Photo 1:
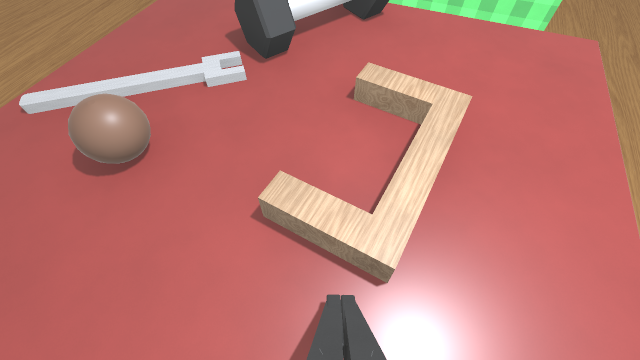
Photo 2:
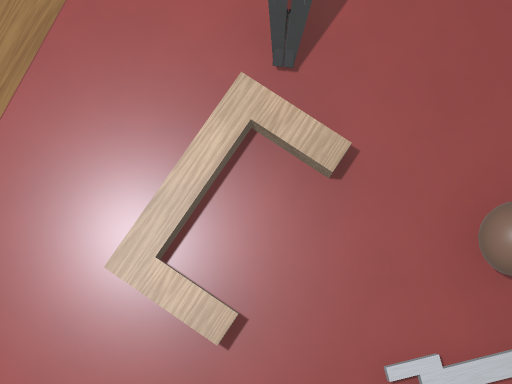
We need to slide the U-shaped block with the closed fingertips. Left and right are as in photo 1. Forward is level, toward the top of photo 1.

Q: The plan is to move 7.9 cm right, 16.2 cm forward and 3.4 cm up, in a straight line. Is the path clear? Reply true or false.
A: false

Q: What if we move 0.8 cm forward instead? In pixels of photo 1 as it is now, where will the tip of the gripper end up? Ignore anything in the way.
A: (339, 287)
